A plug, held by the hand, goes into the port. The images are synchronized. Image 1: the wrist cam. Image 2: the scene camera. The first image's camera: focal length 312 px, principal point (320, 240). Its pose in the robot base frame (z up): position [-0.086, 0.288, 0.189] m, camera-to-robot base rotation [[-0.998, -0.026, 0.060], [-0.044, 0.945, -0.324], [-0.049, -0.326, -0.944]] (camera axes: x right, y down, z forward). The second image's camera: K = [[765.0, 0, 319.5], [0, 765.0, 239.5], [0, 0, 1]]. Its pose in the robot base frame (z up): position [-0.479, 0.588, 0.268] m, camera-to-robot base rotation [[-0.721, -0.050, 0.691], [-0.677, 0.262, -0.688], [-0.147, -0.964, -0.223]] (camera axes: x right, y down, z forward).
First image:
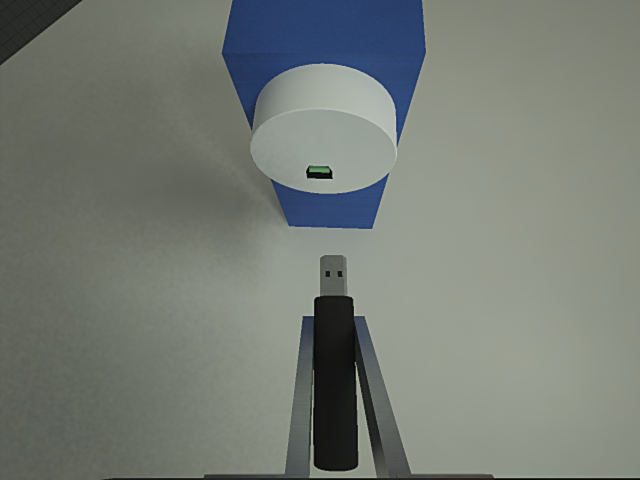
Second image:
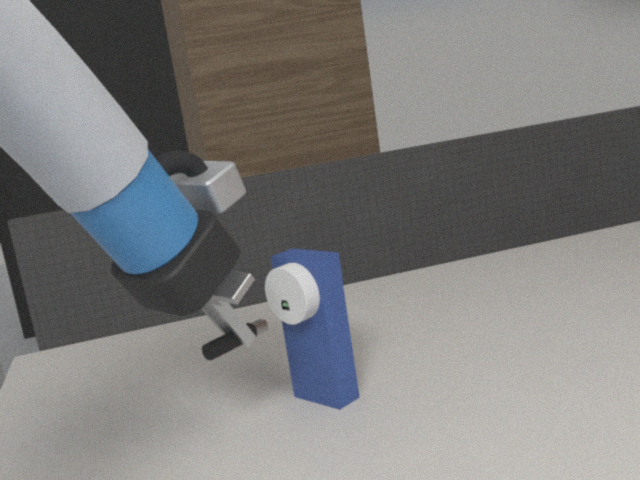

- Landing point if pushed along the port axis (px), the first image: (336, 179)
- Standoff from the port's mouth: 26.9 mm
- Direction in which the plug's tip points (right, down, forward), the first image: [0.00, -0.95, 0.32]
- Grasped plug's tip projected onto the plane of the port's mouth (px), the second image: (291, 311)
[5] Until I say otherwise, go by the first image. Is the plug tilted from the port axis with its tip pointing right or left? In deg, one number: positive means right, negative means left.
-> -3
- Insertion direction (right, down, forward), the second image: [0.68, -0.26, 0.68]
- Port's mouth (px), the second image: (285, 305)
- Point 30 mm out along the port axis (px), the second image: (254, 318)
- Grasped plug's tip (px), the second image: (263, 324)
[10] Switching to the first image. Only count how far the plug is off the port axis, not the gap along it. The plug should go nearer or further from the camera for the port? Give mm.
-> Nearer, 3.9 mm.
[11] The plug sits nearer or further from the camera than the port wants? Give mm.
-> Further, 3.9 mm.
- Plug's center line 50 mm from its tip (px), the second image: (210, 351)
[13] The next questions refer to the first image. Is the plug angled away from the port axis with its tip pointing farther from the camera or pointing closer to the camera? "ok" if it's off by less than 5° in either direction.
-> ok
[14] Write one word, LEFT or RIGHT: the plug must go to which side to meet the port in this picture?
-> LEFT
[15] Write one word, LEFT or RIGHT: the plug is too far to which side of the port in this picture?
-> RIGHT
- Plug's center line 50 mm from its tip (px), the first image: (335, 450)
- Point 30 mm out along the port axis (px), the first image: (313, 263)
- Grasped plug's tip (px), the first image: (333, 258)
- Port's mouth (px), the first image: (319, 172)
